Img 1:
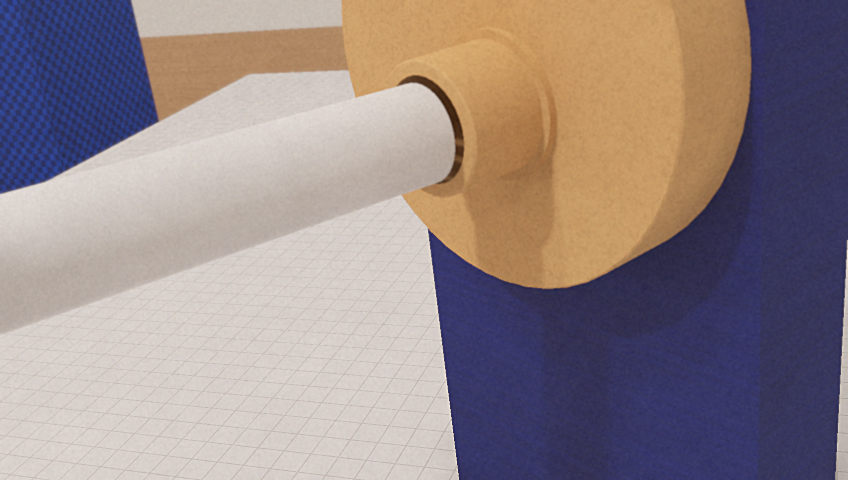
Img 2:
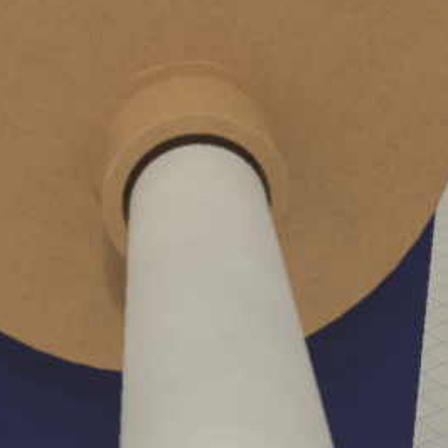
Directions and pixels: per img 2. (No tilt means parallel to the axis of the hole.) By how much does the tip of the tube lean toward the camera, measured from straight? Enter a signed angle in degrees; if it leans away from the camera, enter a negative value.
-2°
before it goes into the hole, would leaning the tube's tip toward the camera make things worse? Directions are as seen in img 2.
no
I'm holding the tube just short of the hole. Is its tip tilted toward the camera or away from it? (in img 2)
Away from the camera.
